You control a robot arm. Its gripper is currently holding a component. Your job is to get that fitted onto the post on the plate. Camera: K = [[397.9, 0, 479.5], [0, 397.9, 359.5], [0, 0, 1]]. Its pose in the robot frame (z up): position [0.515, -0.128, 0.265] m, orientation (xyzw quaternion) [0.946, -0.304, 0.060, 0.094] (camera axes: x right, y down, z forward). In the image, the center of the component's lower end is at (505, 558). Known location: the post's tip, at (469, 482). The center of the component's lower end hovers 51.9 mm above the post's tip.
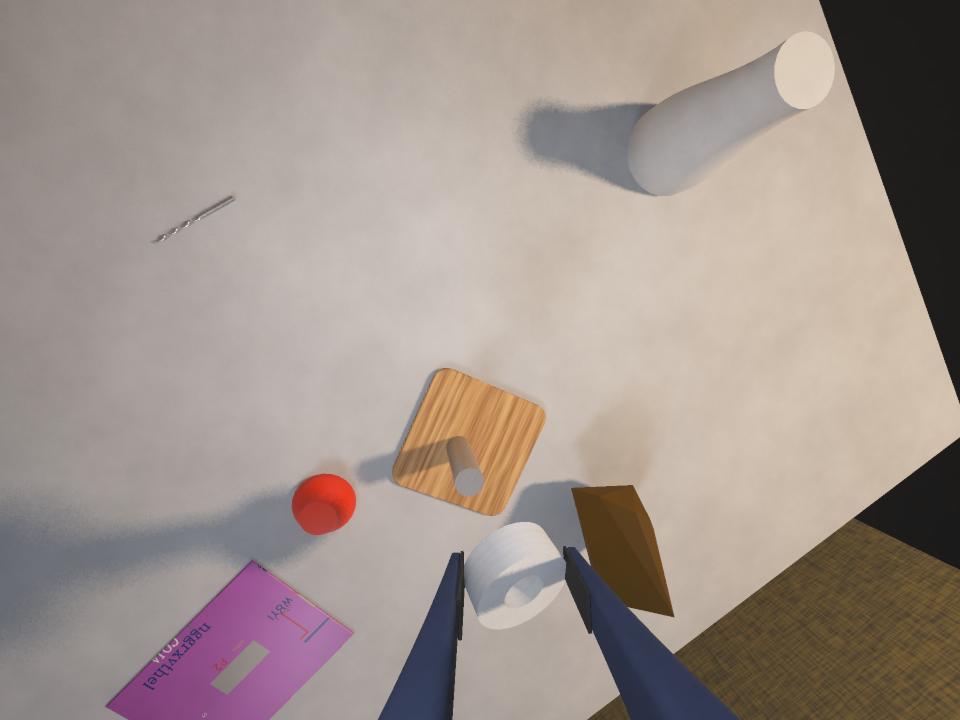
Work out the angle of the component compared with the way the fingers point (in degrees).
35.6°
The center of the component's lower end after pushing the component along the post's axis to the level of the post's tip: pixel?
(484, 500)
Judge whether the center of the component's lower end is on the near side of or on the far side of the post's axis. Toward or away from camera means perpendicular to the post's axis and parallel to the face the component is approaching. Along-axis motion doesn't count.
far side
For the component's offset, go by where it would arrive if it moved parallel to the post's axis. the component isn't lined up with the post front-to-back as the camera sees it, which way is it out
back, away from the camera
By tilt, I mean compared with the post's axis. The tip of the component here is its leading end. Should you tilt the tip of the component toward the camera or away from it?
away
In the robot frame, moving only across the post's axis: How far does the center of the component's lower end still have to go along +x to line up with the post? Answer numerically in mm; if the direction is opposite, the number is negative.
-0.2
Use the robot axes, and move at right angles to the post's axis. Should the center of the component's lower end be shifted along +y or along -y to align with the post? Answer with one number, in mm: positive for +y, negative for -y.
13.8
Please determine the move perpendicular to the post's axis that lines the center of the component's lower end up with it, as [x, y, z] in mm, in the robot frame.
[-0.2, 13.8, 0.0]
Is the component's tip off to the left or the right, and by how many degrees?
The left, 8.3°
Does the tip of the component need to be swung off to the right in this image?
Yes.
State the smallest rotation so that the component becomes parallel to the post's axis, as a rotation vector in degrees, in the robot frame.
[-22, -2, 0]
